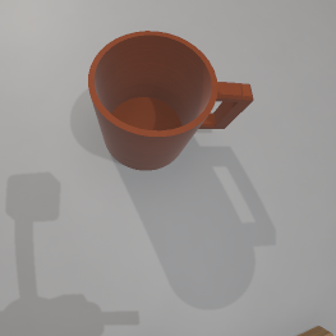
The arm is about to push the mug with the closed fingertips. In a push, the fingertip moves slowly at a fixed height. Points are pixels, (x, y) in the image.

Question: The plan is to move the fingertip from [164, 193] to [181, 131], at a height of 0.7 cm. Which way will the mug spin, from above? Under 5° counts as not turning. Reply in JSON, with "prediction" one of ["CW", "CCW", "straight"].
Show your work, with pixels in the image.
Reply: In the image, it goes mostly up.
The center of mass is at [156, 113]. Projected to the push's height, it's at [153, 128].
The push's line passes right of the center of mass.
Pushing up, right of the center of mass, turns it counterclockwise.
Answer: {"prediction": "CCW"}
